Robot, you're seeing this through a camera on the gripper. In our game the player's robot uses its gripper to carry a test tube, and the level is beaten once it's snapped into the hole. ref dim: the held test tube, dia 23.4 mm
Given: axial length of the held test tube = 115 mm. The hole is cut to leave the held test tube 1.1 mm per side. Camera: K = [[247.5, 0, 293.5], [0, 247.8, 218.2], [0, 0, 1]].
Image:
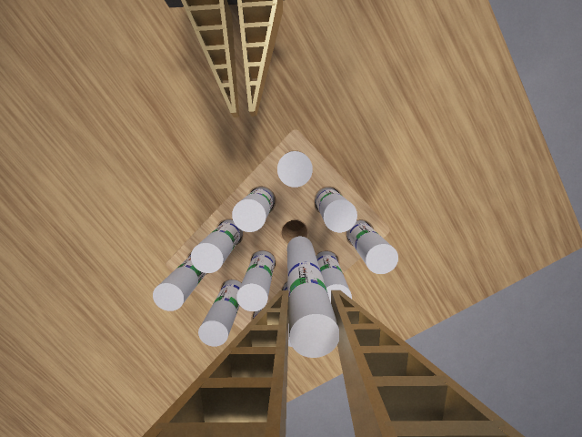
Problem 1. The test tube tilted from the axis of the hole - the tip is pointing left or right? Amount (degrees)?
left, 2°
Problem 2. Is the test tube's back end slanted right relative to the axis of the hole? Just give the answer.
yes
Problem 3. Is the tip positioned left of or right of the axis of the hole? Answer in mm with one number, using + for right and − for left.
4.6
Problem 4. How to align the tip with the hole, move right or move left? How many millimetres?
left, 4.6 mm
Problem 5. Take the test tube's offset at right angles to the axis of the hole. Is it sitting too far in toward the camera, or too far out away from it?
Too far out away from it
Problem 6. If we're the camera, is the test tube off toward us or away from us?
away from us
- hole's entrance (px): (294, 233)
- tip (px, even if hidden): (299, 248)
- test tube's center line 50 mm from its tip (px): (304, 273)
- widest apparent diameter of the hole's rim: 26 px
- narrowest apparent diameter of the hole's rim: 25 px
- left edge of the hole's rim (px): (281, 233)
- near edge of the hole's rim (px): (294, 220)
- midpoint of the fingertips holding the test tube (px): (309, 301)
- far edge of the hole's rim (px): (294, 245)
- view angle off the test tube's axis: 21°
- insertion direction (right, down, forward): [0.00, -0.24, 0.97]
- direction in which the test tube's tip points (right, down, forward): [-0.04, -0.24, 0.97]
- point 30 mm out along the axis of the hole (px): (294, 243)
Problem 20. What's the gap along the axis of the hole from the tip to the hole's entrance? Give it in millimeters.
Unclear from this far: about 6 to 31 mm. A closer look would help.
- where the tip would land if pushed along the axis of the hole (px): (299, 241)
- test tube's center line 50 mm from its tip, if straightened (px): (301, 273)
